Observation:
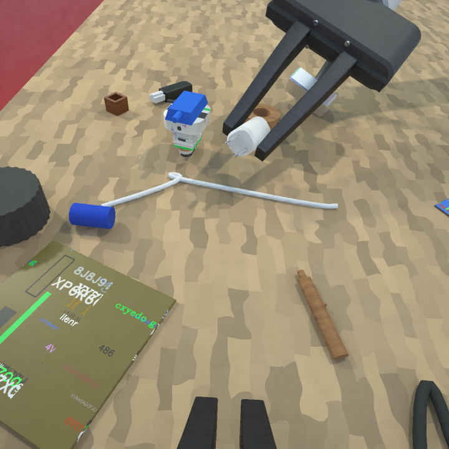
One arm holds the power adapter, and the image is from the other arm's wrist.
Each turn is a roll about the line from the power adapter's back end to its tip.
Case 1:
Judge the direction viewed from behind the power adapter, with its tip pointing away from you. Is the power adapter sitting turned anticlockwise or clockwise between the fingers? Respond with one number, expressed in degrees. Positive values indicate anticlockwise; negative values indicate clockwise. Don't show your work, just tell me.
28
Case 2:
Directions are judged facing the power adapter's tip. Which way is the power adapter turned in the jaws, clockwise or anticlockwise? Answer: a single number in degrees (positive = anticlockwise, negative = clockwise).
-28
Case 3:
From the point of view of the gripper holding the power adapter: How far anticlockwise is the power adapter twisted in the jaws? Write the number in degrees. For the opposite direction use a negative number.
28
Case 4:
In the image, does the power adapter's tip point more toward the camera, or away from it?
toward
